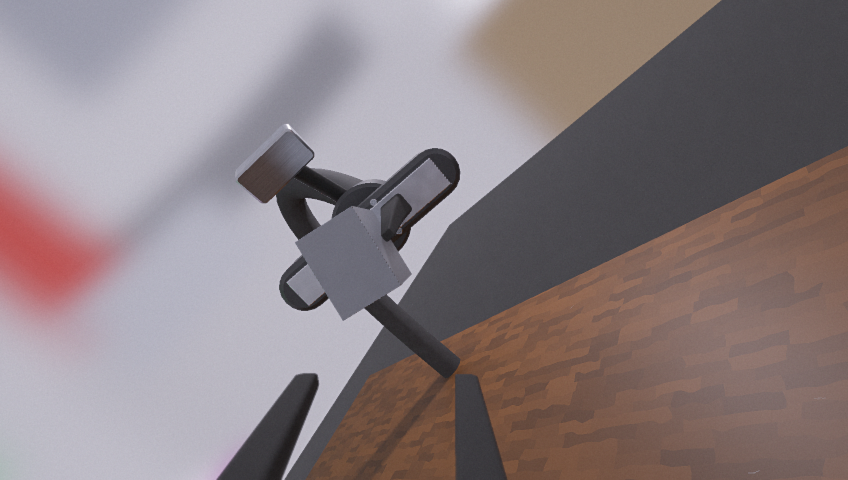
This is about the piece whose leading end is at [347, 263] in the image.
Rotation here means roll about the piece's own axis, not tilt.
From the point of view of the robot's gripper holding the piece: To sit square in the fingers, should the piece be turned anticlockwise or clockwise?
Clockwise

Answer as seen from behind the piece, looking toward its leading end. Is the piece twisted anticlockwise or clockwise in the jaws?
Anticlockwise

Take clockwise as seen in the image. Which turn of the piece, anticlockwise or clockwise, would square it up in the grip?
Anticlockwise

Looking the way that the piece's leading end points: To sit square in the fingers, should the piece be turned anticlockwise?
No
